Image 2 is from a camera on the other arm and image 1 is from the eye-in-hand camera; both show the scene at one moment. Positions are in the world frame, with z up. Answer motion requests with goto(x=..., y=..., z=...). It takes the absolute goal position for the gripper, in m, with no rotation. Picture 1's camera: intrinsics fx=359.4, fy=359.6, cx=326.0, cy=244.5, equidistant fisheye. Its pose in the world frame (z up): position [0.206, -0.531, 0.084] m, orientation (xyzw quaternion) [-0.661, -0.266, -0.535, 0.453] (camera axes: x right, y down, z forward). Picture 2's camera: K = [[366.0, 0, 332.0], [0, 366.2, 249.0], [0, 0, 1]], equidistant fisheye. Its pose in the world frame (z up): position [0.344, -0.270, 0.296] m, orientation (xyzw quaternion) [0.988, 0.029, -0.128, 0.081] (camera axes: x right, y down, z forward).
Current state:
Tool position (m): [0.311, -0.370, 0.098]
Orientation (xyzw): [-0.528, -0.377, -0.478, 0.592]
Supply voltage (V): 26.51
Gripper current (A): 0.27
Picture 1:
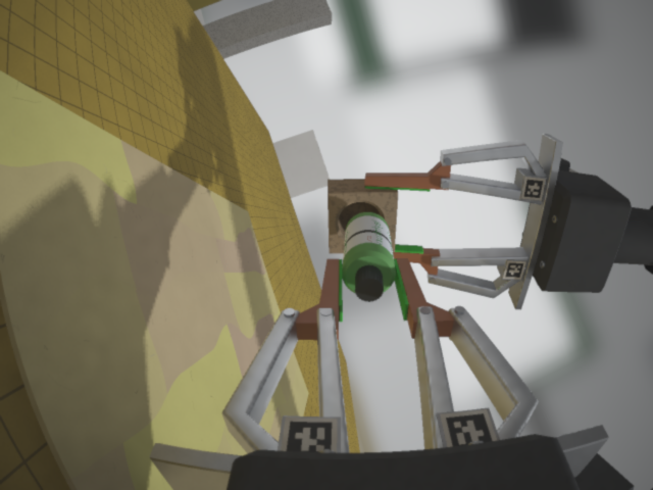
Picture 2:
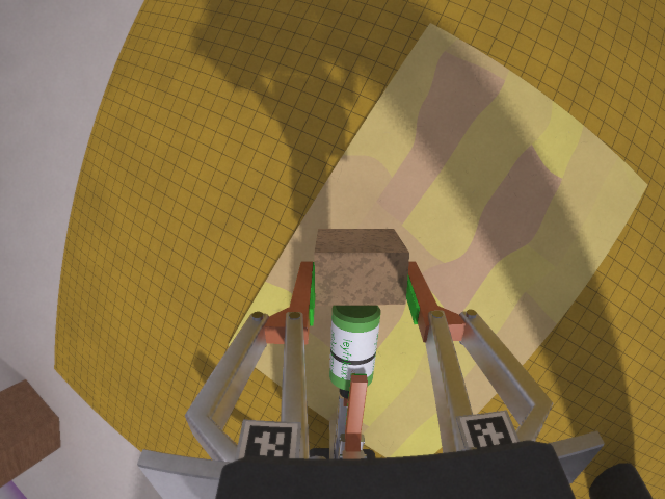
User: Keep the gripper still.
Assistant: goto(x=0.311, y=-0.370, z=0.098)
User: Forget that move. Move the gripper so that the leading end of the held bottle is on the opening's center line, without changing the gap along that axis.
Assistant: goto(x=0.310, y=-0.370, z=0.095)
